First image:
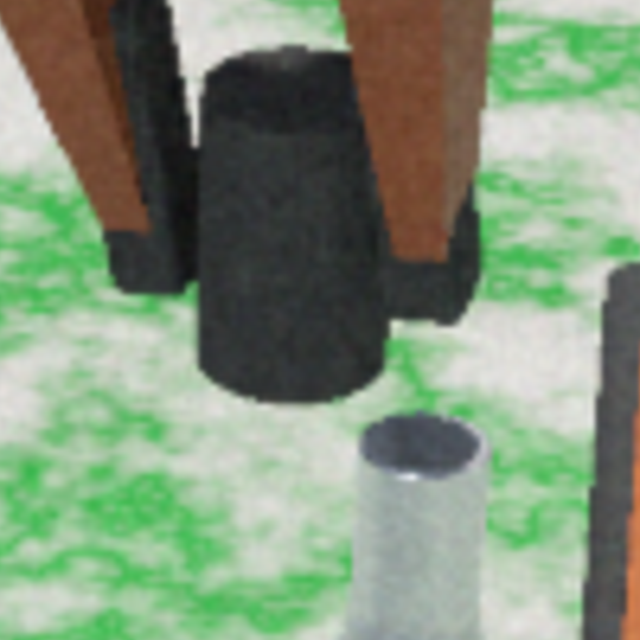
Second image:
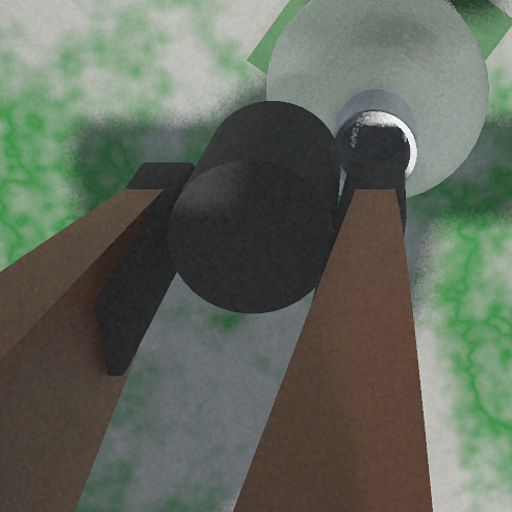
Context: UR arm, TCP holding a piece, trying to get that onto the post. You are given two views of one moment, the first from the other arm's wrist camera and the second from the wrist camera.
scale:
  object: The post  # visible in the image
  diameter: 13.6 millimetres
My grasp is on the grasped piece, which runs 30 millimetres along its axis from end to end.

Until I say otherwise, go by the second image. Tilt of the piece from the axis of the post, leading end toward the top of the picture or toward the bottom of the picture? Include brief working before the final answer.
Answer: Leading end at (274, 164)
30 mm back along its center line: (252, 238)
If it were straight, that would be at (245, 226)
The difference has a component of 12.5 px toward the bottom of the picture
At about 8.1 px/mm, that's 12.5 / 8.1 = 1.5 mm
Its tail end leans asin(1.5 / 30) = 3° that way, so its leading end points toward the top of the picture
Answer: Up
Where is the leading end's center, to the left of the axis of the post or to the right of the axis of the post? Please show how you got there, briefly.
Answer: Leading end at (274, 164), post at (374, 152)
Gap along the axis ≈ 6.9 mm
Pushed straight on, it lands at (279, 153)
Its miss has a component of 95.2 px left
Scale that way ≈ 6.53 px/mm
Offset = 95.2 / 6.53 = 14.6 mm
Answer: Left
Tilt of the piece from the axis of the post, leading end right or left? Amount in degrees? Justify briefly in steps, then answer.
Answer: Leading end at (274, 164)
30 mm back along its center line: (252, 238)
If it were straight, that would be at (245, 226)
The difference has a component of 5.7 px right
At about 8.61 px/mm, that's 5.7 / 8.61 = 0.7 mm
Its tail end leans asin(0.7 / 30) = 1° that way, so its leading end points left
Answer: 1° left
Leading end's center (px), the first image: (291, 355)
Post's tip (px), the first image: (424, 442)
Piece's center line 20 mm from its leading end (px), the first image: (298, 181)
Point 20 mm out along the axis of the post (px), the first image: (435, 266)
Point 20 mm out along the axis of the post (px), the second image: (372, 186)
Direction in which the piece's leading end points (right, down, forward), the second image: [-0.11, -0.27, 0.96]
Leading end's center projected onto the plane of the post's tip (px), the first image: (288, 415)
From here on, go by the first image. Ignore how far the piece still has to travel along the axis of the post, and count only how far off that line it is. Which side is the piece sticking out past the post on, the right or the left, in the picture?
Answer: left
